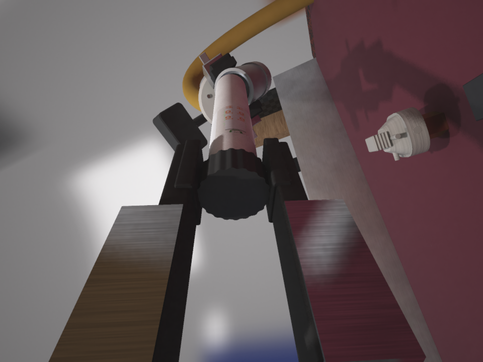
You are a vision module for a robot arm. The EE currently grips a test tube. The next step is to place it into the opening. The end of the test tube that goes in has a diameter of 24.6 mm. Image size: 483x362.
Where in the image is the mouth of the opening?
[233, 90]
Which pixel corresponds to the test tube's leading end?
[230, 89]
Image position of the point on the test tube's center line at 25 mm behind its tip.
[231, 101]
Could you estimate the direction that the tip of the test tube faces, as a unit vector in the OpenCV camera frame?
[-0.04, -0.66, 0.75]
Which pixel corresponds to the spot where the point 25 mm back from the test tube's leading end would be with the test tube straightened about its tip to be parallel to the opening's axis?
[220, 94]
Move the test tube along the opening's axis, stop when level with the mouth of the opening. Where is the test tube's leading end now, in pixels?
[234, 87]
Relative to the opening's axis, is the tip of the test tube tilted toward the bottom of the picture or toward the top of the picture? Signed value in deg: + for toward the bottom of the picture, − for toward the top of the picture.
-18
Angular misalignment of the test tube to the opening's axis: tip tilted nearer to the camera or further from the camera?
Further
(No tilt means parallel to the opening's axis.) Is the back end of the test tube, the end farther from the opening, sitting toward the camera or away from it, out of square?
Toward the camera
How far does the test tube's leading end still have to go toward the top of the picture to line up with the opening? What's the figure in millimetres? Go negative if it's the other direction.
-1.9
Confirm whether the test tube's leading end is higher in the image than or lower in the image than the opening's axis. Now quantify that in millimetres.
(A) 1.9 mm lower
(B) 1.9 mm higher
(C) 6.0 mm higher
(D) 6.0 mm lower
B
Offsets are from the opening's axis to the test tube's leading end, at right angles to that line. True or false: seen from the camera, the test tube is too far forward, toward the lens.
True
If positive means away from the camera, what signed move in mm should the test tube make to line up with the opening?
+1.5 mm
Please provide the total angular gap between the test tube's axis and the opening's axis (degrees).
22
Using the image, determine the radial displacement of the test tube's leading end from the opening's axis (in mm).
2.4
